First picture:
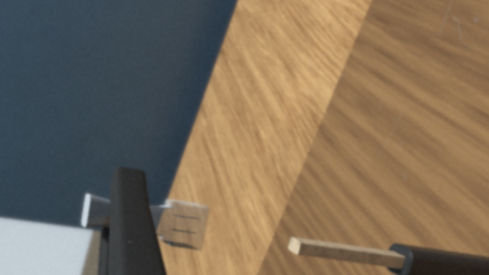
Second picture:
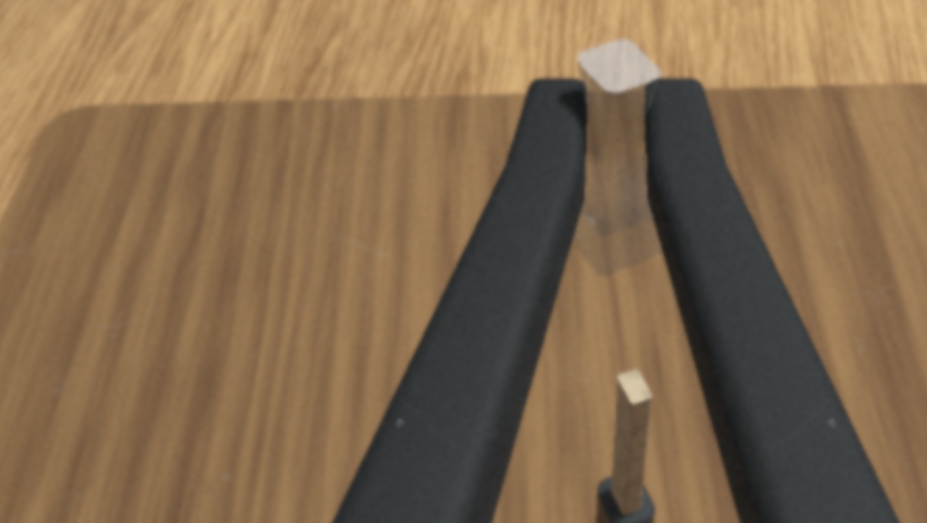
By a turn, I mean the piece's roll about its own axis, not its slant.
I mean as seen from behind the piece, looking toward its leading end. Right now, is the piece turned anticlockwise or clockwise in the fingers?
Anticlockwise
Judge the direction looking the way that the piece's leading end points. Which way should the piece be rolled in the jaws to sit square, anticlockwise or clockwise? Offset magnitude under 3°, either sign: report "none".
Clockwise
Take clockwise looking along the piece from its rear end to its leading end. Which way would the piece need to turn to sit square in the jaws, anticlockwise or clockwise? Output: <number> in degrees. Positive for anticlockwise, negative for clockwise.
-31
